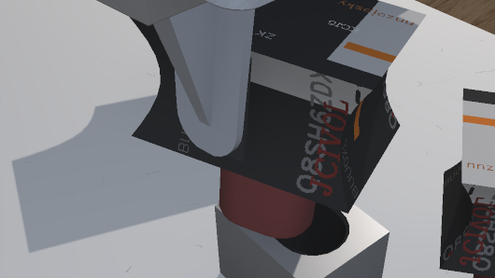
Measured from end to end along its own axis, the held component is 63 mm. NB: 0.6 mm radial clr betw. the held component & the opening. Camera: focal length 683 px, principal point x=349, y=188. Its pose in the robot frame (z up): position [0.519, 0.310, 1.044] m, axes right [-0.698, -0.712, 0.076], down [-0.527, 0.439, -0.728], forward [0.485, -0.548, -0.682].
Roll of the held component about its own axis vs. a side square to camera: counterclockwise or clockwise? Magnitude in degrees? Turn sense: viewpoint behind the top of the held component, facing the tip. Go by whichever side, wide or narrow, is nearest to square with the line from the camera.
Clockwise, 22°

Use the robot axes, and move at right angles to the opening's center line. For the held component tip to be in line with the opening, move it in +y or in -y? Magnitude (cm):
-y, 0.9 cm
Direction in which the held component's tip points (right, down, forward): [-0.15, 0.77, 0.62]

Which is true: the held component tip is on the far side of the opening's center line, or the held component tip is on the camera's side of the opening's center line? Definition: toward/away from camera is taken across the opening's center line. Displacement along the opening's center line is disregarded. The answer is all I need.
Camera's side

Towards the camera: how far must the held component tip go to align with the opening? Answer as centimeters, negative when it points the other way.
-0.1
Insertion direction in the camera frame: [-0.08, 0.73, 0.68]

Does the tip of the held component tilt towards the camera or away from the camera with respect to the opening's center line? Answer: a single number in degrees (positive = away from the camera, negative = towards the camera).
-4

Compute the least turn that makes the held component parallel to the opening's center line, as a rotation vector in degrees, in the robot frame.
[-6, 0, 0]

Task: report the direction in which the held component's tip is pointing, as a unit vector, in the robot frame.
[0.00, 0.10, -0.99]
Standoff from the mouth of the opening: 0.4 cm
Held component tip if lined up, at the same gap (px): x=302, y=209

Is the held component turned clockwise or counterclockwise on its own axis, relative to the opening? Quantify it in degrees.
Counterclockwise, 25°
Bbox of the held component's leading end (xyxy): [221, 187, 310, 238]
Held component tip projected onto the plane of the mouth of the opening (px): x=266, y=221

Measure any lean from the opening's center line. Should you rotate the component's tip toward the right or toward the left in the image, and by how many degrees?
Toward the right, 4°

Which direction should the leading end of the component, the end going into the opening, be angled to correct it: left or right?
right
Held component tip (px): x=265, y=211
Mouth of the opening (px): x=301, y=218

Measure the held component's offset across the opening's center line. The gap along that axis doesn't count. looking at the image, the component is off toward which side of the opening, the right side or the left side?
the left side

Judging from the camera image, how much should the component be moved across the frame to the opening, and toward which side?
10 mm toward the right

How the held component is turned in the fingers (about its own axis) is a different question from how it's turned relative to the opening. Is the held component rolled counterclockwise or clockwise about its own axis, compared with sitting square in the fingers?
Counterclockwise
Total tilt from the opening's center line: 6°
